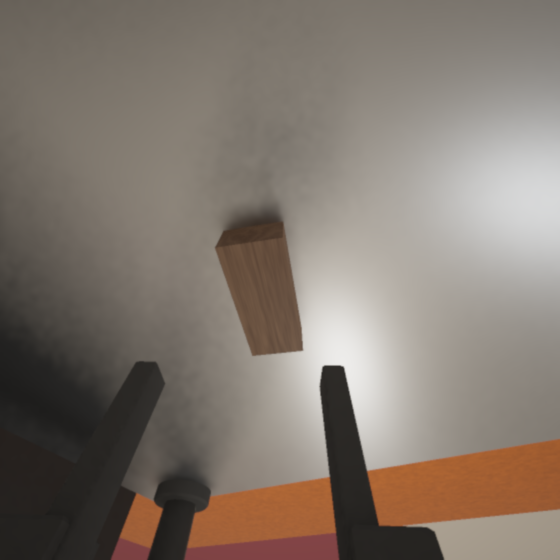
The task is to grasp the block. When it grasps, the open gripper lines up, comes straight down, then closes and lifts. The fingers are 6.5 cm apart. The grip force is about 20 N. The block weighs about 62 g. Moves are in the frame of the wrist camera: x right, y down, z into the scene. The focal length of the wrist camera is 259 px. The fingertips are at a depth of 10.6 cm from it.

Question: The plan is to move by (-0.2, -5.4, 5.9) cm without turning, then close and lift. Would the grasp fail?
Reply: No.

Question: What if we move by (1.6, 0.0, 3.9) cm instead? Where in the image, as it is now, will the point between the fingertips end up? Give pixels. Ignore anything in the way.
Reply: (279, 348)

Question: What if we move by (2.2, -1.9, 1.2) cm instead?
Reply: (293, 322)

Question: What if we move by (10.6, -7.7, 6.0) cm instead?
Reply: (420, 220)

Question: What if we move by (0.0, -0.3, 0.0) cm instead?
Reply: (240, 367)
